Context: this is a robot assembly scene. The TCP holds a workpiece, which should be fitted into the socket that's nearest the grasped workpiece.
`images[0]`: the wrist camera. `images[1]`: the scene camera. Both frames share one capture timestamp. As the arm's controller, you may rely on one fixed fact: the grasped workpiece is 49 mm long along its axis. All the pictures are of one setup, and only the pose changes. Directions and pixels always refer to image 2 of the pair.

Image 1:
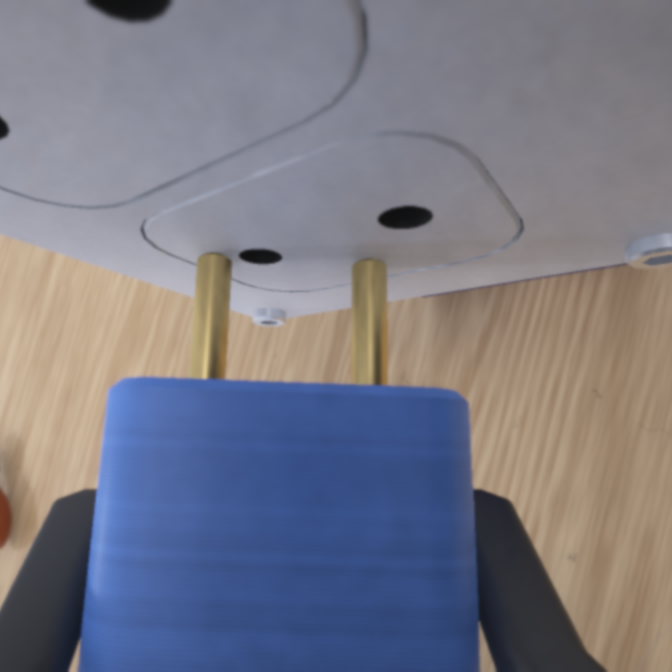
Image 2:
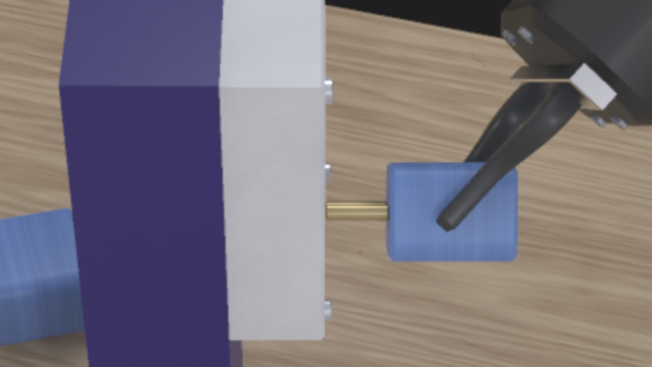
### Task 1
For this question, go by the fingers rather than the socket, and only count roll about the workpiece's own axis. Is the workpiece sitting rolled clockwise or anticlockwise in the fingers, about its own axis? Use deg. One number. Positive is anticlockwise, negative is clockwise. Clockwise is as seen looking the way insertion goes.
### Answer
-1

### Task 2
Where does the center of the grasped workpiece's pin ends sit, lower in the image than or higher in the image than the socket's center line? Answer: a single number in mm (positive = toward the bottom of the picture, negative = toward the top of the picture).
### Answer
6.5

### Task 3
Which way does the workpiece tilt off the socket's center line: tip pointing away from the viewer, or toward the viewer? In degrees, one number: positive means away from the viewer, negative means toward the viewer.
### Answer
0

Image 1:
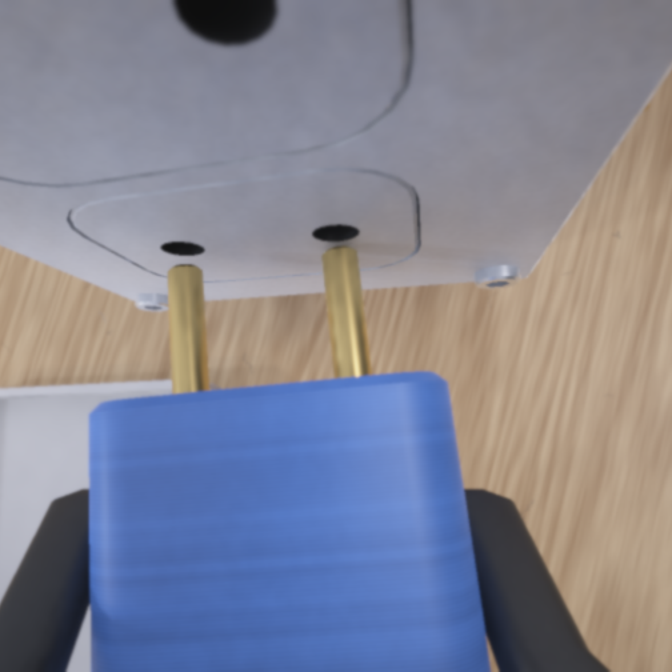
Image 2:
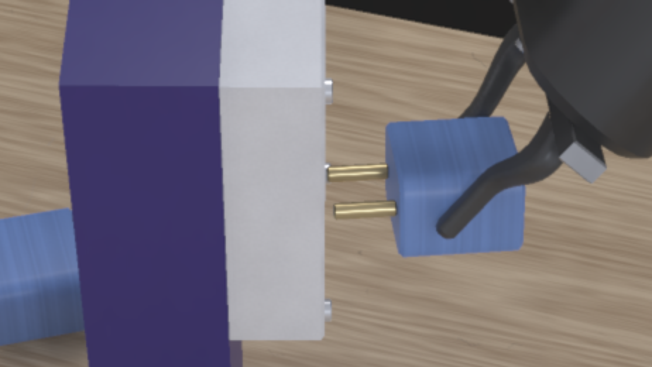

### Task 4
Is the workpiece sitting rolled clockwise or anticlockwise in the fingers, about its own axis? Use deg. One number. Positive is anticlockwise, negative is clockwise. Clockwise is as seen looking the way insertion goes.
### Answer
5

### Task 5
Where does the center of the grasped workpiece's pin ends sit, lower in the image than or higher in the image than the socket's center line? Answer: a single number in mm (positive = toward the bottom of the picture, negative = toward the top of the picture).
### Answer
1.8

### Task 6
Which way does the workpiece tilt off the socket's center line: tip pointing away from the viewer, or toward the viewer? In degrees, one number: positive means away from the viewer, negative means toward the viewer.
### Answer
-4

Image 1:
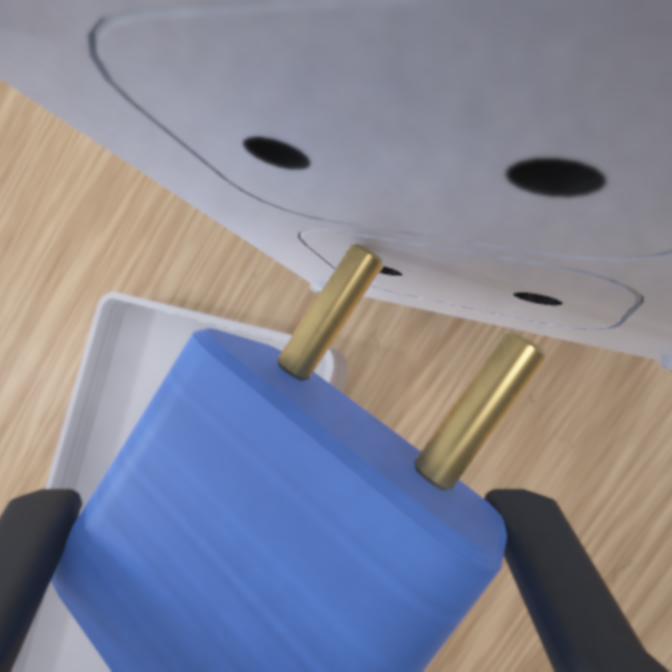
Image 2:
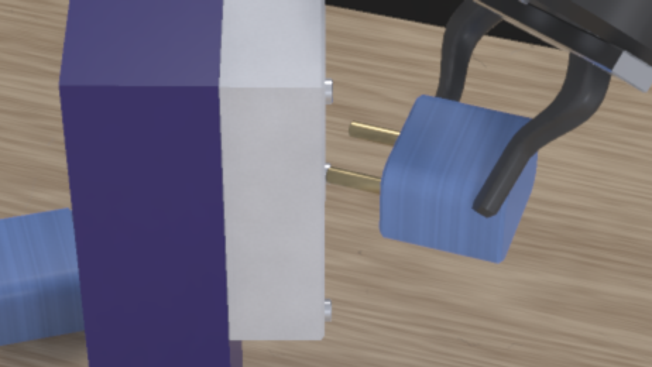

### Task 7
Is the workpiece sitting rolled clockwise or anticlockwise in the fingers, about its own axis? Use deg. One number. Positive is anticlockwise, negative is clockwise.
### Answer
31

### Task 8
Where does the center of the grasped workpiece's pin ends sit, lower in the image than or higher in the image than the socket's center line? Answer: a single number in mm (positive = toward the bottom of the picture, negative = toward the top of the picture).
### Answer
-9.0

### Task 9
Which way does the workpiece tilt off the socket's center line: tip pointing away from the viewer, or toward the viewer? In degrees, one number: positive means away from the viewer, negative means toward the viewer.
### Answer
14

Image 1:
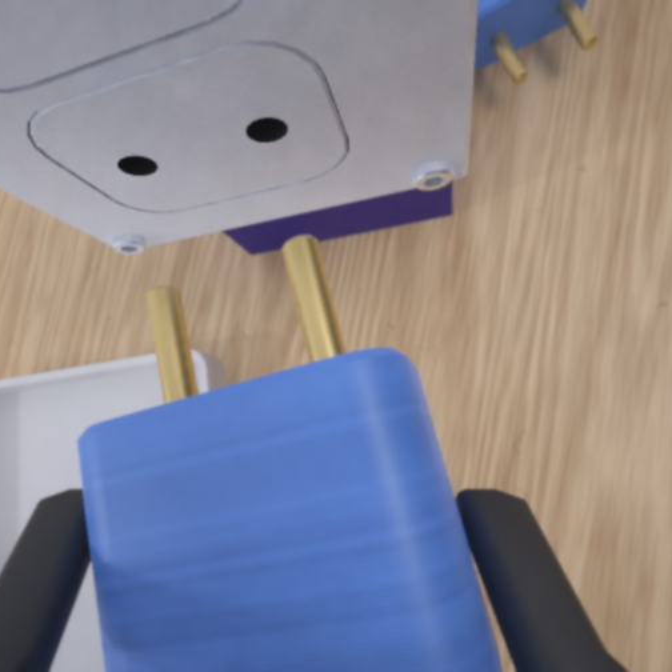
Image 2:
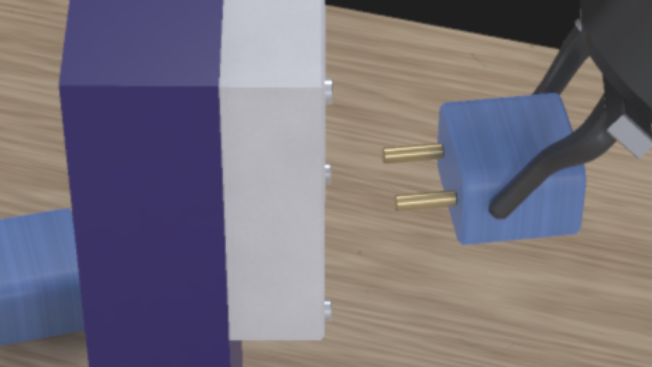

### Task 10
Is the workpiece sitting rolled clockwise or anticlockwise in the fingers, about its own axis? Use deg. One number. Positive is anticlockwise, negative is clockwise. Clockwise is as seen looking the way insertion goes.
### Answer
19

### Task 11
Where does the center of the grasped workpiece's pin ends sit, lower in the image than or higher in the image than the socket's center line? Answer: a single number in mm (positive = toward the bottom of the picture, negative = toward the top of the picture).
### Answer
-1.7

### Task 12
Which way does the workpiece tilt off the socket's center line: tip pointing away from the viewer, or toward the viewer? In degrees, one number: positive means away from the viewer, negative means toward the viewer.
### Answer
-6
